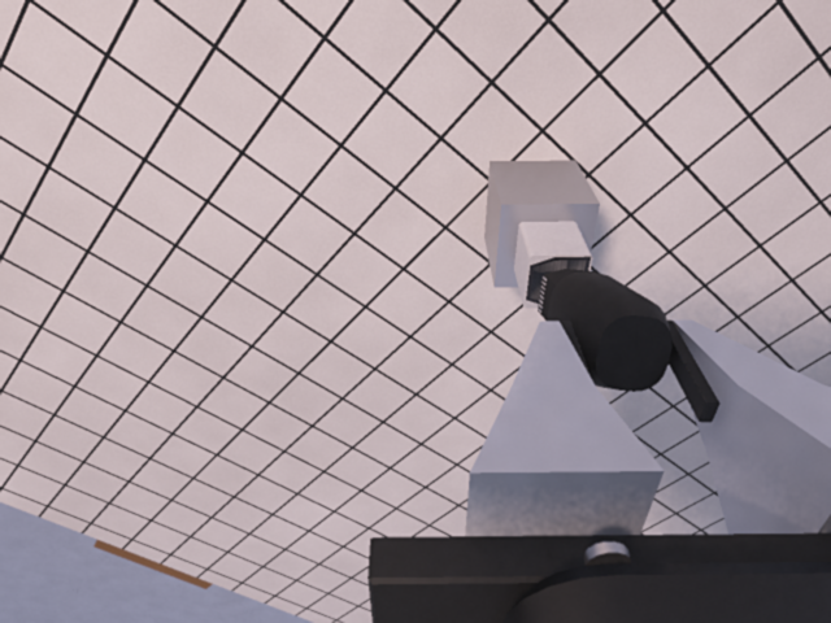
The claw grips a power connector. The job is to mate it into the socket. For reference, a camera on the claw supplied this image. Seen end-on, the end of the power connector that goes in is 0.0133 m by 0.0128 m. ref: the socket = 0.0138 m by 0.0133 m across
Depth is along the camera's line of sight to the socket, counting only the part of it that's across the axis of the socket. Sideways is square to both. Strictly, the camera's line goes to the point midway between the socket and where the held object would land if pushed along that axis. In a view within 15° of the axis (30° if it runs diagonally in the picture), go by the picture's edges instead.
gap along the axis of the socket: 9.9 mm
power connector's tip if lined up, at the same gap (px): (564, 304)

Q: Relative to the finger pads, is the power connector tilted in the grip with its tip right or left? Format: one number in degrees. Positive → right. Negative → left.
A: -1

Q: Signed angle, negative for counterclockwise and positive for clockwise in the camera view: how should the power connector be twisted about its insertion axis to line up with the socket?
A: -7°

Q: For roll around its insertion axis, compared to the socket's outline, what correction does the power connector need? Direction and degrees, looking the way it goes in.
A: Counterclockwise 7°
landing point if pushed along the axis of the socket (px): (557, 273)
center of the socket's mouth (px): (557, 282)
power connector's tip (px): (565, 295)

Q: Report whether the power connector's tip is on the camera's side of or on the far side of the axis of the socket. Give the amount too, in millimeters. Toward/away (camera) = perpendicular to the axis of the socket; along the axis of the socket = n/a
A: camera's side, 2.8 mm

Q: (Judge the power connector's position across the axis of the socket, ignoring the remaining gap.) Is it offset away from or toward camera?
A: Toward
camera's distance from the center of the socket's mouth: 16.2 cm

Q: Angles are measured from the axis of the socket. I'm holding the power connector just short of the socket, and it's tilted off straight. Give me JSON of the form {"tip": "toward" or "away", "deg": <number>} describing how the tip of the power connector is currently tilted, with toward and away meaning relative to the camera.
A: {"tip": "away", "deg": 20}
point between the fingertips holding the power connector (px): (612, 328)
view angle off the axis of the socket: 36 degrees
